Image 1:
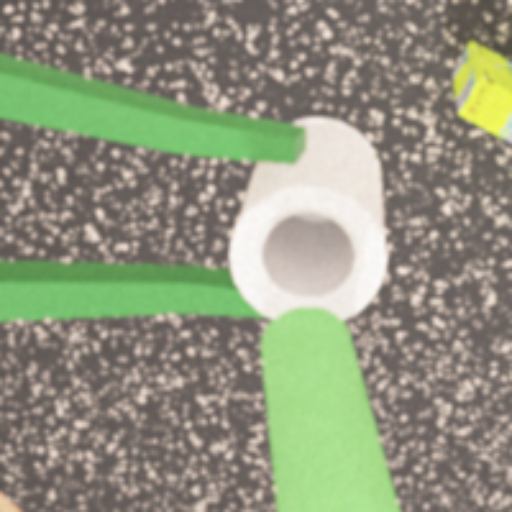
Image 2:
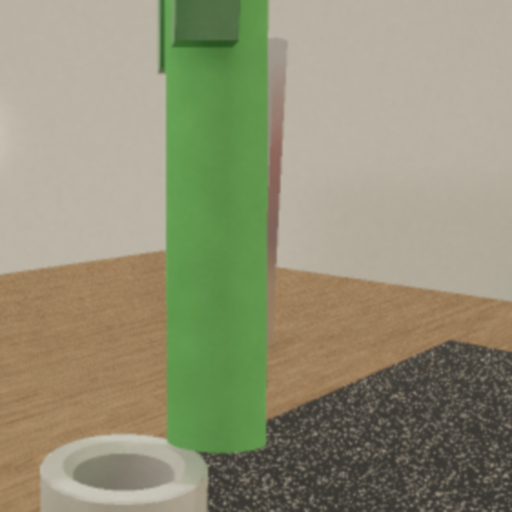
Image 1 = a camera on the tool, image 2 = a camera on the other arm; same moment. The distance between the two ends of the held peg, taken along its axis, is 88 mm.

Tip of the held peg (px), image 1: x=306, y=345
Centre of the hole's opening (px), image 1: x=307, y=260
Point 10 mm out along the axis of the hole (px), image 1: x=304, y=282
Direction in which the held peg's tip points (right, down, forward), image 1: [-0.14, -0.40, 0.91]
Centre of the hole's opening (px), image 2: x=123, y=463
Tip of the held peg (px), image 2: x=215, y=440
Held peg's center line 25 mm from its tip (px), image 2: x=216, y=298
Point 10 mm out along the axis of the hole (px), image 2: x=123, y=410
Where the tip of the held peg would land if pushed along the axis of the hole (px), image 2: x=215, y=463
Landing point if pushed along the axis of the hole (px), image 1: x=307, y=334

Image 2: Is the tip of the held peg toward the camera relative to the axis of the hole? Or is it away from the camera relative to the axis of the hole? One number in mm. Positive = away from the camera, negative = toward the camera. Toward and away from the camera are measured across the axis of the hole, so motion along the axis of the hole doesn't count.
1

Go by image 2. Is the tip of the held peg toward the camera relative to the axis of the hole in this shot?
No

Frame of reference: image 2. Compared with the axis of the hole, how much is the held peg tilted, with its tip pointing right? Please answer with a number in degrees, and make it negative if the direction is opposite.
1.1

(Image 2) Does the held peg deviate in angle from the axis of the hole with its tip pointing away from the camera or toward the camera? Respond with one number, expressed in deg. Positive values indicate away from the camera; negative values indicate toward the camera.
-8.3

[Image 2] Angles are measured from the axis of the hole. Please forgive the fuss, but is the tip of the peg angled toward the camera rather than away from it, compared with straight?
Yes

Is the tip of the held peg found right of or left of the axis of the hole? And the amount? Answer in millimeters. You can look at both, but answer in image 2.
16 mm right
